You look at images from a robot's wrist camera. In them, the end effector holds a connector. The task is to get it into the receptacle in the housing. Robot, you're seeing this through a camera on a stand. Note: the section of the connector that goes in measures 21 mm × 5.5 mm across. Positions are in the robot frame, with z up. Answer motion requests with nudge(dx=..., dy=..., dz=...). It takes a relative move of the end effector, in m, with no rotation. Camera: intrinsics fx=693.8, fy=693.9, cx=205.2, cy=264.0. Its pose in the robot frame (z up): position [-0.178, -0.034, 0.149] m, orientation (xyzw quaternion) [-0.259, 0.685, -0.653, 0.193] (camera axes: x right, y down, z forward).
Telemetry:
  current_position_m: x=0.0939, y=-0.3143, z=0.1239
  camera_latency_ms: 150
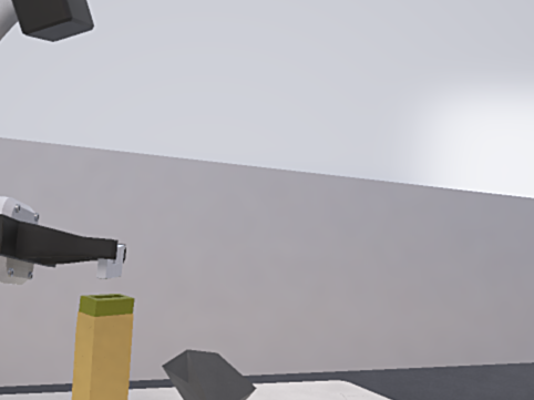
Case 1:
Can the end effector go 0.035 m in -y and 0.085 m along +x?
nudge(dx=0.0850, dy=-0.0350, dz=0.0000)
